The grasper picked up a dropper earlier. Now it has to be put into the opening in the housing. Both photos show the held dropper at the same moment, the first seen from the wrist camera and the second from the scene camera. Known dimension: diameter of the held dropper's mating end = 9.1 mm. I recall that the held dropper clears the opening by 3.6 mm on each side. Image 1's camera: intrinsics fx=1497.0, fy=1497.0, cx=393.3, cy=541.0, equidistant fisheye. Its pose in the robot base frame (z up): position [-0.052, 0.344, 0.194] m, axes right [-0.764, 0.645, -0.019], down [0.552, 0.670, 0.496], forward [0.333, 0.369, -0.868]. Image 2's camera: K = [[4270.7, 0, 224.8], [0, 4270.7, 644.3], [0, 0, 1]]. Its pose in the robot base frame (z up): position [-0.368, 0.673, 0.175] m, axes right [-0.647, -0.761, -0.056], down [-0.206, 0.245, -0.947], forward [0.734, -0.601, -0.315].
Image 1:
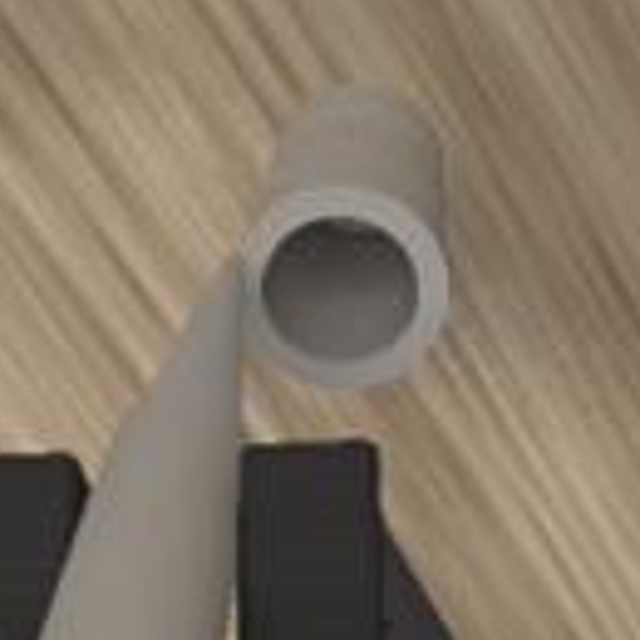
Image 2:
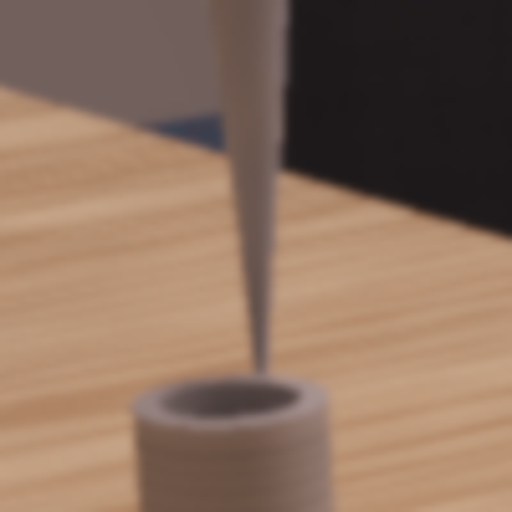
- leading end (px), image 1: (234, 258)
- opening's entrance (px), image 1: (340, 291)
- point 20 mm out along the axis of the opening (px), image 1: (328, 367)
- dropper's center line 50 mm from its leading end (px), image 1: (176, 476)
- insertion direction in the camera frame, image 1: [0.02, -0.50, 0.87]
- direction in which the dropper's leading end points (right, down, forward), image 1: [-0.01, -0.48, 0.88]
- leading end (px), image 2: (261, 372)
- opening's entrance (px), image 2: (230, 399)
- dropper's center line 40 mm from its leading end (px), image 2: (248, 26)
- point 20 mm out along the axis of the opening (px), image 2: (220, 225)
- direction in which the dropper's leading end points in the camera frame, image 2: [0.04, 0.94, 0.35]
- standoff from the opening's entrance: 0 mm
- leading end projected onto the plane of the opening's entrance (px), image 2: (261, 373)
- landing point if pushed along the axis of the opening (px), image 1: (234, 257)
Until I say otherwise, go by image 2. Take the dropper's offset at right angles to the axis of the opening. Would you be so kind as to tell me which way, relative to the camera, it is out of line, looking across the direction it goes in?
Away from the camera
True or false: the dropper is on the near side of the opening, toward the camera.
False
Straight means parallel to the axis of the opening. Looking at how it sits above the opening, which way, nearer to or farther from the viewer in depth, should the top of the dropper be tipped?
Away from the viewer
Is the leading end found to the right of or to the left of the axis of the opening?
right
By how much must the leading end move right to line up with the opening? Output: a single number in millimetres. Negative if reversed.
-4
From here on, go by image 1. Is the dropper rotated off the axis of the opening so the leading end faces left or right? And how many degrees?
left, 2°
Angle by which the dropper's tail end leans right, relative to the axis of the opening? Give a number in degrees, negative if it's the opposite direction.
+2
